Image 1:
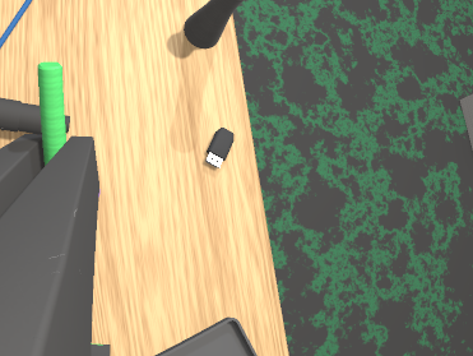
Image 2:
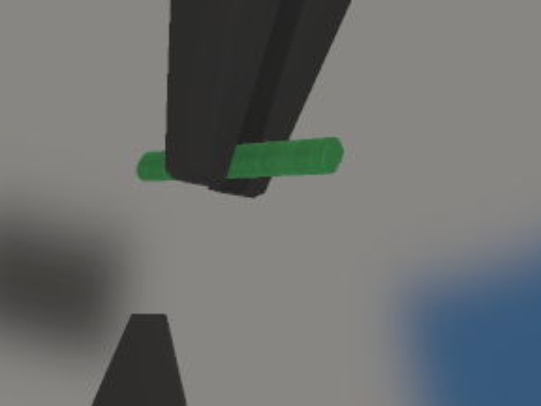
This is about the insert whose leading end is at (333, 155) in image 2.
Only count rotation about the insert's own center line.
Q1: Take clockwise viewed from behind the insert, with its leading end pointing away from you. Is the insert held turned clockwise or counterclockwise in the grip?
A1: counterclockwise
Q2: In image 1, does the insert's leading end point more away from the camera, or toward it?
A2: away
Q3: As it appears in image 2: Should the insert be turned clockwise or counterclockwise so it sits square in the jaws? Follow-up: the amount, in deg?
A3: 28 degrees counterclockwise
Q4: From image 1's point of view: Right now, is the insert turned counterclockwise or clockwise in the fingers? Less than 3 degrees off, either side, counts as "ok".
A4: counterclockwise
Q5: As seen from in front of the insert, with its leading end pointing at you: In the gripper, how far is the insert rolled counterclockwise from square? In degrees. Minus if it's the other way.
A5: -28
